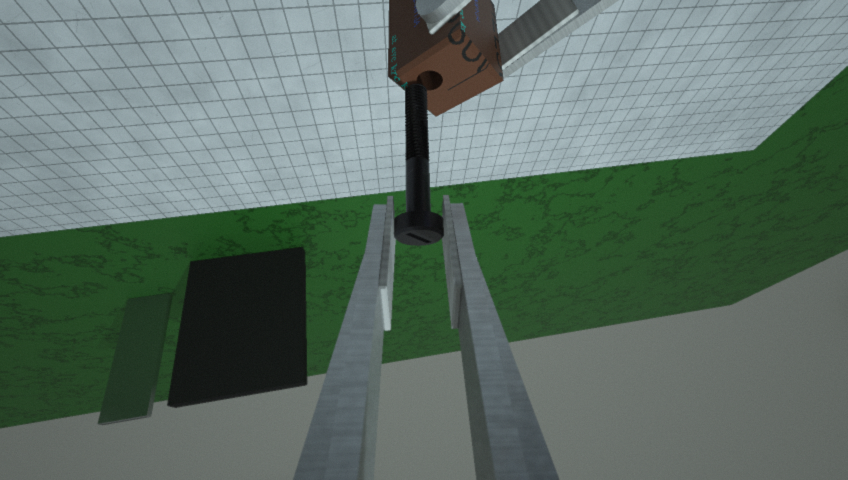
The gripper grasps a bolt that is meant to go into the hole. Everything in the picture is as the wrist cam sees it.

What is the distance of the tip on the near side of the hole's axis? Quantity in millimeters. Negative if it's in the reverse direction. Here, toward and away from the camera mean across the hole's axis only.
-3
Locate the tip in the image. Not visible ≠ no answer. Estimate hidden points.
(416, 91)
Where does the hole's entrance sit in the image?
(429, 80)
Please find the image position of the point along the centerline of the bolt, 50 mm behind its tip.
(418, 222)
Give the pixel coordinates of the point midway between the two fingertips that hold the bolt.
(418, 215)
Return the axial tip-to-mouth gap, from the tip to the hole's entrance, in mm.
1 mm
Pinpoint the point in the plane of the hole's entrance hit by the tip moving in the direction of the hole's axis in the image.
(415, 88)
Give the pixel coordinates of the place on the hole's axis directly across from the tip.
(429, 83)
